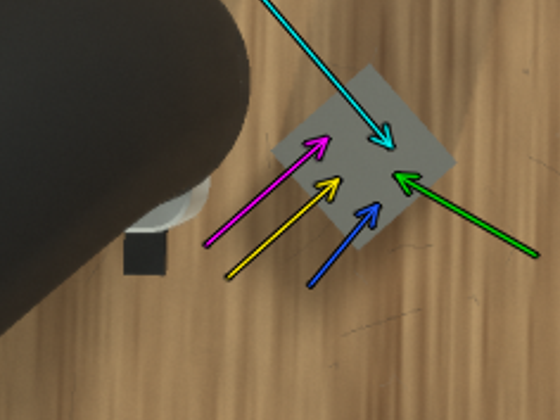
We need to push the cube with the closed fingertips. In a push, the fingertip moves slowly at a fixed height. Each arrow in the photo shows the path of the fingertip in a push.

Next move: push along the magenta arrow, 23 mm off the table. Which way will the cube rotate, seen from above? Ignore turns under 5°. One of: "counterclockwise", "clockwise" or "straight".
clockwise
